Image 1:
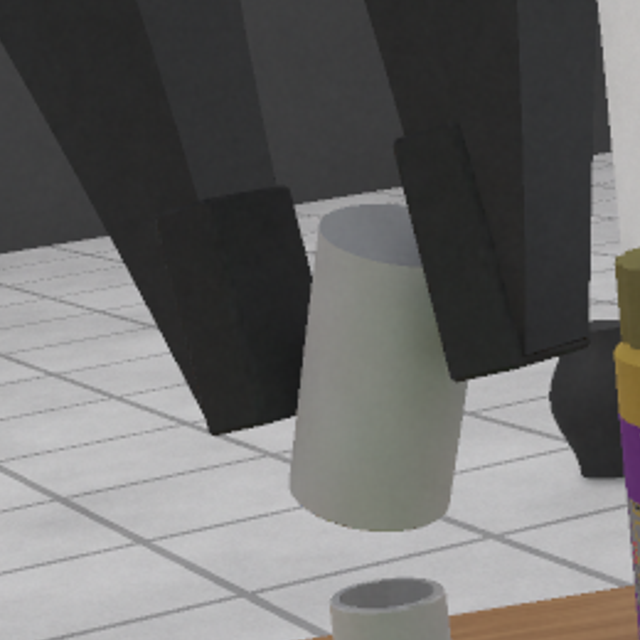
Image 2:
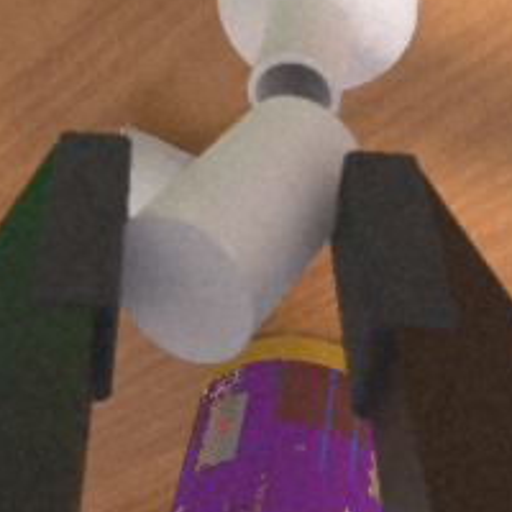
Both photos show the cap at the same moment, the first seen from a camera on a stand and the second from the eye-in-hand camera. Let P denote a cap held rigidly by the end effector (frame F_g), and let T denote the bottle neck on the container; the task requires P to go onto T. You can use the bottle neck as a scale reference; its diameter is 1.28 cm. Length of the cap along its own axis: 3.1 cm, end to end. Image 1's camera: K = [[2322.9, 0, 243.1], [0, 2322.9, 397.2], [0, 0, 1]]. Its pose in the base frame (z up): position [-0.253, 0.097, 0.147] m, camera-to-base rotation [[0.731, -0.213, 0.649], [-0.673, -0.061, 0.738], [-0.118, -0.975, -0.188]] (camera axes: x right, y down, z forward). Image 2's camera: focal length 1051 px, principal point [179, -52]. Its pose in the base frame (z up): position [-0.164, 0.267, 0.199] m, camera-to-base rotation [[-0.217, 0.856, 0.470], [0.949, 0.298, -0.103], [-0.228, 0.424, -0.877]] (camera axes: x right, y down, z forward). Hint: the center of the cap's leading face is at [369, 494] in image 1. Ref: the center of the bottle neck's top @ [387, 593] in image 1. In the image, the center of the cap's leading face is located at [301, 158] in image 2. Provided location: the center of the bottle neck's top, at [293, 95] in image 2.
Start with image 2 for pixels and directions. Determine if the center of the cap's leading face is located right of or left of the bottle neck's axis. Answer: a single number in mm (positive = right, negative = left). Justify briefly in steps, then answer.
Leading end at [301, 158], bottle neck at [293, 95]
Gap along the axis ≈ 10.5 mm
Pushed straight on, it lands at [310, 113]
Its miss has a component of 21.1 px right
Scale that way ≈ 7.31 px/mm
Offset = 21.1 / 7.31 = 2.9 mm
Answer: 2.9
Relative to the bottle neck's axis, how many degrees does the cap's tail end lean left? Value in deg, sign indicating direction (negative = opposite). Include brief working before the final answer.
Leading end at [301, 158]
30 mm back along its center line: [182, 286]
If it were straight, that would be at [265, 329]
The difference has a component of 90.9 px left
At about 9.51 px/mm, that's 90.9 / 9.51 = 9.6 mm
Its tail end leans asin(9.6 / 30) = 19° that way, so its leading end points right
Answer: 19
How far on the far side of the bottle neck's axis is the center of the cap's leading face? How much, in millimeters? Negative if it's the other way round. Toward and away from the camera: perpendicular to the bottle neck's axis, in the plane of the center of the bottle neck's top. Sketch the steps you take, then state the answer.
Image 2: leading end at [301, 158], bottle neck at [293, 95]
Image 1: leading end at [369, 494], bottle neck at [387, 593]
Let g be the gap along the axis, d the offset away from image 2's camera, and s the offset to the right in image 2
s ≈ 2.9 mm
In image 2 it looks 7.6 mm out along the axis: 0.56 g + 0.83 d - 0.01 s = 7.6
In image 1 it looks 11.1 mm out along the axis: 0.96 g + 0.21 d + 0.18 s = 11.1
Solving: g = 10.6 mm, d = 2.1 mm
Answer: 2.1
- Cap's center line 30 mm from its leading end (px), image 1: [402, 240]
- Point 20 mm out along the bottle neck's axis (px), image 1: [367, 415]
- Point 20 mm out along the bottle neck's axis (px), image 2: [271, 185]
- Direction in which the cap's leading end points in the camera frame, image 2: [0.52, -0.29, 0.80]
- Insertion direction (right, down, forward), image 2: [0.23, -0.42, 0.88]
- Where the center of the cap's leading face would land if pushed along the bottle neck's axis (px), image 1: [379, 585]
